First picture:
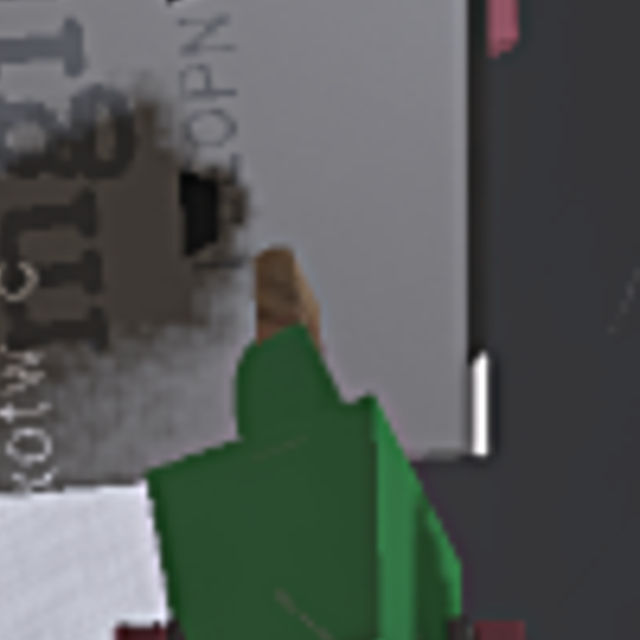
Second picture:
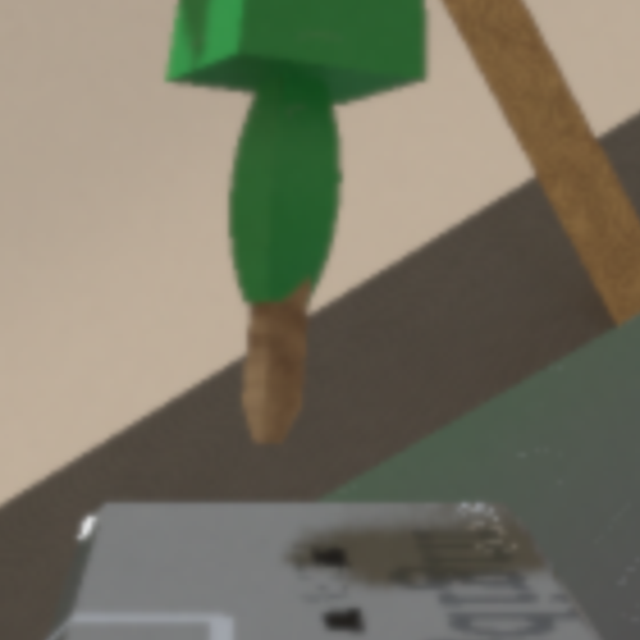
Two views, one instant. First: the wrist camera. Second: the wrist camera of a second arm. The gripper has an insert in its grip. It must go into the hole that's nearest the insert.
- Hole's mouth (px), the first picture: (200, 212)
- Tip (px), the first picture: (286, 262)
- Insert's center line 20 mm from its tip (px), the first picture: (301, 455)
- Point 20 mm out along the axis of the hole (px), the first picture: (227, 351)
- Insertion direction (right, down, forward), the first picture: [-0.10, -0.57, 0.82]
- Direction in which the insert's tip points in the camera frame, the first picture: [-0.04, -0.70, 0.72]
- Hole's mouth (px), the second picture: (329, 557)
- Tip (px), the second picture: (265, 442)
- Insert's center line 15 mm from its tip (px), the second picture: (280, 237)
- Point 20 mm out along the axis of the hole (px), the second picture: (334, 292)
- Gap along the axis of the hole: 0.9 cm
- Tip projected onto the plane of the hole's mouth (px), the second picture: (265, 558)
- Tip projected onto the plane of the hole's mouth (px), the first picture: (272, 203)

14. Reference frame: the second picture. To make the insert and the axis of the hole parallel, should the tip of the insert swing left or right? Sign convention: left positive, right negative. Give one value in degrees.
-4

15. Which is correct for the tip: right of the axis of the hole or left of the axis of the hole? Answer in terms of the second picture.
Left

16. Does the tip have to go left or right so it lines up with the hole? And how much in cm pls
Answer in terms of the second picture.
0.5 cm right

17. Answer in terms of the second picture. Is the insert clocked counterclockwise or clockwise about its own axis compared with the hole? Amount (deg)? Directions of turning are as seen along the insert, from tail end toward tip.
21° counterclockwise

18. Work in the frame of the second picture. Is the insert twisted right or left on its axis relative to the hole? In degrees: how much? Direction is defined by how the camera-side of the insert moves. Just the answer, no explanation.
21° right

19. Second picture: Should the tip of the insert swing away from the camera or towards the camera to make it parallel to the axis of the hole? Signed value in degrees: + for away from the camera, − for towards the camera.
9

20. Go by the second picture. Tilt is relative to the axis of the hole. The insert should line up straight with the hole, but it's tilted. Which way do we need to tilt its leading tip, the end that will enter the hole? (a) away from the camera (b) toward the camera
a
